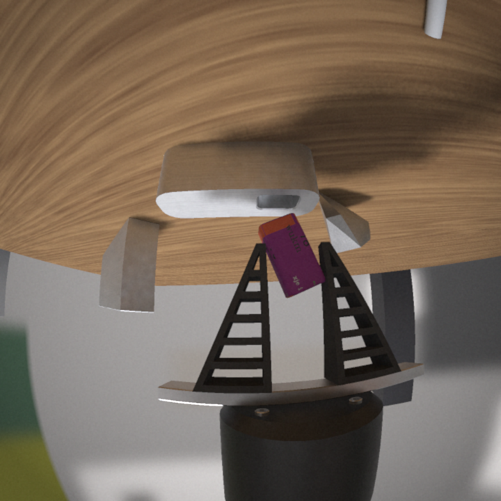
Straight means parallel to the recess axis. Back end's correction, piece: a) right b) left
b
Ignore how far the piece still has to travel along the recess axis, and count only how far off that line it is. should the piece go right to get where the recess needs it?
yes
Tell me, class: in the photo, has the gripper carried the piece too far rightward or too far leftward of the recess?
It has carried it too far leftward.
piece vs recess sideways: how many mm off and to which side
1.8 mm, left
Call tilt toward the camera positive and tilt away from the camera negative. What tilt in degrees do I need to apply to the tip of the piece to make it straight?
-3°
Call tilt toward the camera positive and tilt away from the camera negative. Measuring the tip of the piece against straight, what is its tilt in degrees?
+3°
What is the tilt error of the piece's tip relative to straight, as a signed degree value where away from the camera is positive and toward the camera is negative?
-3°
